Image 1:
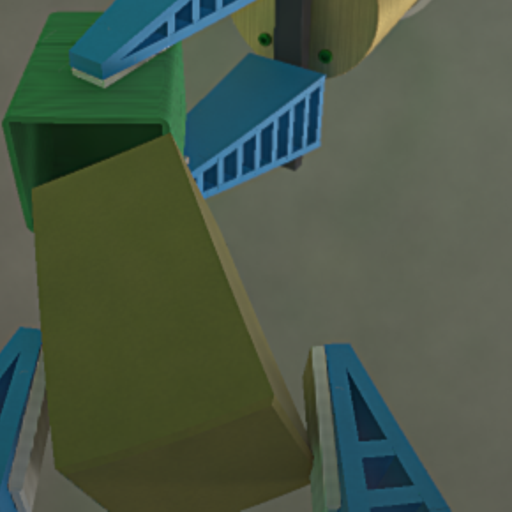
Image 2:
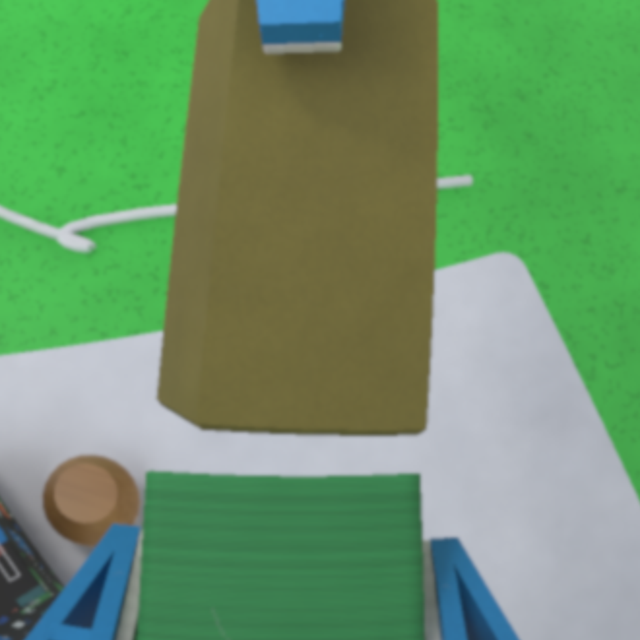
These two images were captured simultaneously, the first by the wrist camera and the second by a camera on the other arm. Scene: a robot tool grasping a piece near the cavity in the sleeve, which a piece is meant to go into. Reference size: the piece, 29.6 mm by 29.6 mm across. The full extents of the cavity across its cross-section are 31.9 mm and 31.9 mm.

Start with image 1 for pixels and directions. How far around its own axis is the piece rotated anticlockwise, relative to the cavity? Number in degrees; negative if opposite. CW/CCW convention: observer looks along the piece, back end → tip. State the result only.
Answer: 17

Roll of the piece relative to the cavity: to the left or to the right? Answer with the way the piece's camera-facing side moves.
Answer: Left

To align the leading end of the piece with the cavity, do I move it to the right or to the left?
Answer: Left

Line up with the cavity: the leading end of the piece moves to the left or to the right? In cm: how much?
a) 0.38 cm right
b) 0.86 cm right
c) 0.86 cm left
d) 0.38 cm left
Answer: c

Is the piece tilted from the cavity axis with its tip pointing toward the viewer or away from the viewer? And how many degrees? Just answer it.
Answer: 7° away

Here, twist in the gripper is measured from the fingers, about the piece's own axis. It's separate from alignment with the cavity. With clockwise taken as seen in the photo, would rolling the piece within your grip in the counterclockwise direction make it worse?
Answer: Yes

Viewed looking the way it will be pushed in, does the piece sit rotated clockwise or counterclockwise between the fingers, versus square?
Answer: counterclockwise

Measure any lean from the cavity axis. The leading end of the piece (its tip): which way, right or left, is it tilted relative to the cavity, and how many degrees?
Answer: Left, 13°

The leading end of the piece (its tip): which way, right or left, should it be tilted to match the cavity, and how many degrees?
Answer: Right, 13°
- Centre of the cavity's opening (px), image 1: [92, 181]
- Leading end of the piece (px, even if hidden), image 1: [129, 210]
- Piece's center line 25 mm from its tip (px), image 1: [151, 295]
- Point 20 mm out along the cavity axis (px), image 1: [78, 247]
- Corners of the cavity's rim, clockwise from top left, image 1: [8, 121], [161, 123], [171, 233], [33, 229]
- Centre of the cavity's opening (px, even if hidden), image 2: [281, 486]
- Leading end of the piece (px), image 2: [279, 423]
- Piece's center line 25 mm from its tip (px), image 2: [293, 249]
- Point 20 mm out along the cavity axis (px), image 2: [282, 359]
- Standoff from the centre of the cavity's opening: 0.84 cm
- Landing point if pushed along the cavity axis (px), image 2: [278, 481]
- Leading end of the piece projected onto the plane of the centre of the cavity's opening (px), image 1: [133, 183]
